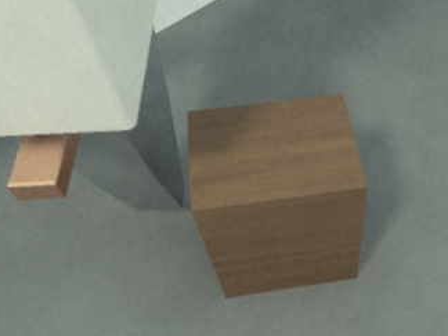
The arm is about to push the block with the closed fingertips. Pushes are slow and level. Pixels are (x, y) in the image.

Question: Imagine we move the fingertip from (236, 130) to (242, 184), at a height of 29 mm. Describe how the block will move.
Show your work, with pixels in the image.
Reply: In the image, it goes mostly down.
The center of mass is at (280, 202).
The push's line passes left of the center of mass.
Pushing down, left of the center of mass, turns it counterclockwise.
Answer: It slides, and turns counterclockwise by about 20° (seen from above).
